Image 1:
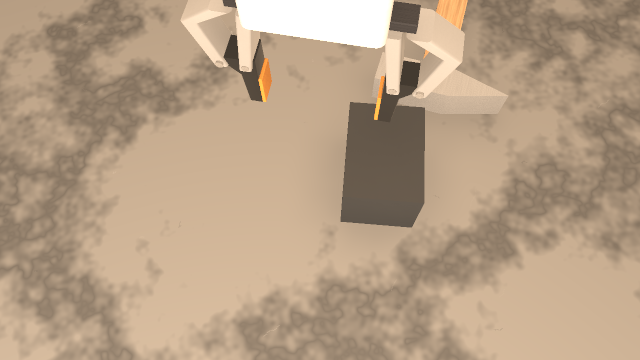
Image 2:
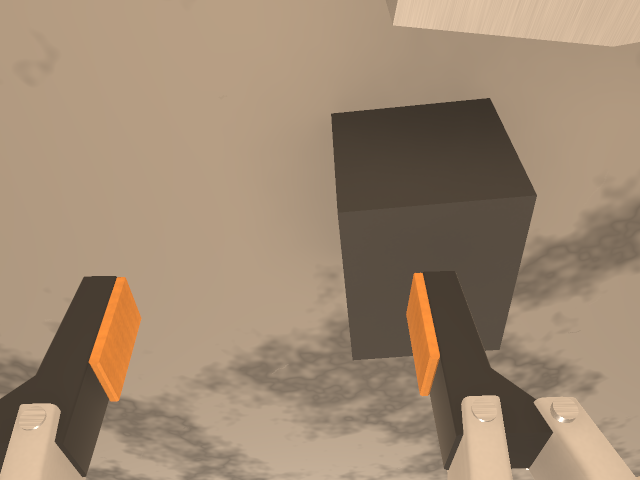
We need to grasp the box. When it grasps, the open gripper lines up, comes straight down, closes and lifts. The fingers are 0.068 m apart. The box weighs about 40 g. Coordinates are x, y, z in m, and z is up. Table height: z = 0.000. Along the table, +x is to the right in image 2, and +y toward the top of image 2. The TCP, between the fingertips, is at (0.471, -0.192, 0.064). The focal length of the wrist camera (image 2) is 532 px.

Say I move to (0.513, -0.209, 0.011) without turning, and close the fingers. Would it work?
Yes

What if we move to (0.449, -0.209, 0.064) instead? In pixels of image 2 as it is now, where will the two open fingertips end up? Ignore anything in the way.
(70, 338) and (323, 334)

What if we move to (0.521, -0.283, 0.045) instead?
(331, 407) and (503, 403)
